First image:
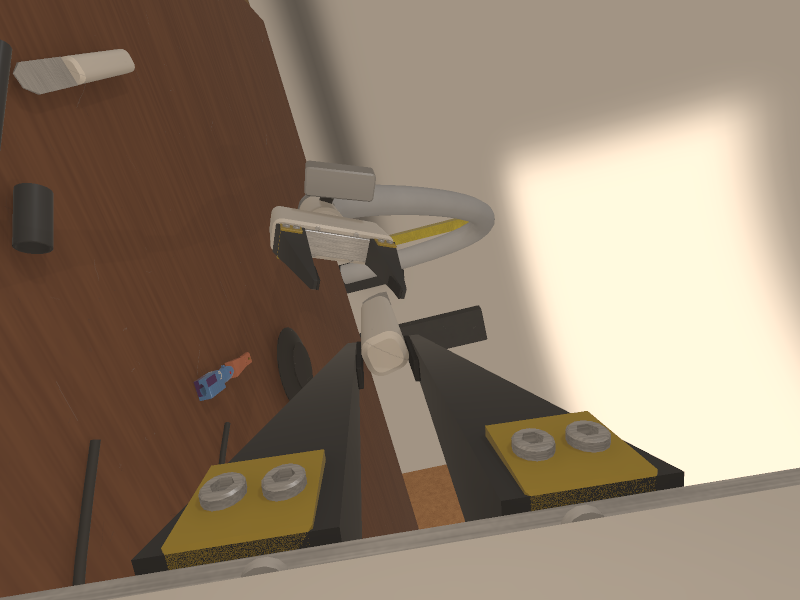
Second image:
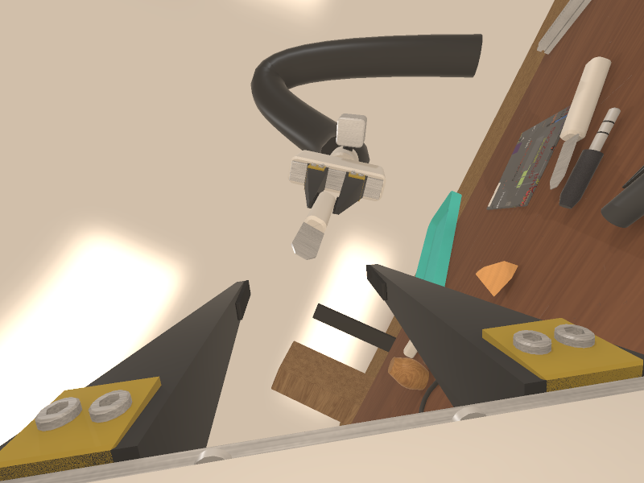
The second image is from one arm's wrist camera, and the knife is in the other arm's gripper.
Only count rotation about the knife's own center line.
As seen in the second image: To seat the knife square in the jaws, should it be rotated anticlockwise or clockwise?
Anticlockwise
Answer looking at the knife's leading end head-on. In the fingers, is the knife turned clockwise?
Yes
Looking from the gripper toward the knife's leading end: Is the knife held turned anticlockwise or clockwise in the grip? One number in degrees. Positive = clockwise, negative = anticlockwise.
-18
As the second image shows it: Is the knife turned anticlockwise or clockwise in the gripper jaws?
Clockwise
